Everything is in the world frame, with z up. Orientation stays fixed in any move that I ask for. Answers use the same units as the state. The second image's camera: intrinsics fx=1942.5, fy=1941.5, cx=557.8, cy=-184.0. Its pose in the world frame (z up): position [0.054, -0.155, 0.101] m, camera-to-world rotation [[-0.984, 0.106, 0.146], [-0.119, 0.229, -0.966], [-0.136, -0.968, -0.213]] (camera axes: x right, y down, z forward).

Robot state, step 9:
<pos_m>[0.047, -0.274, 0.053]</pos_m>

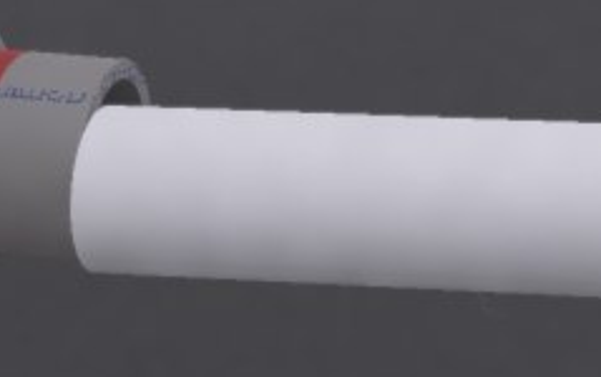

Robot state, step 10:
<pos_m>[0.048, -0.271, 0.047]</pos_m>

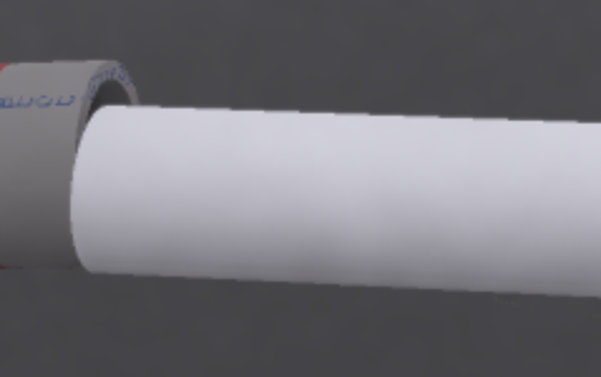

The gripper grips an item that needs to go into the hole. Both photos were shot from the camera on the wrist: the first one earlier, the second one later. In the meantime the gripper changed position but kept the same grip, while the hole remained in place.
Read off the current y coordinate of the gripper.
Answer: -0.271 m

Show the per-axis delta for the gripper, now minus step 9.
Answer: [0.001, 0.003, -0.006]
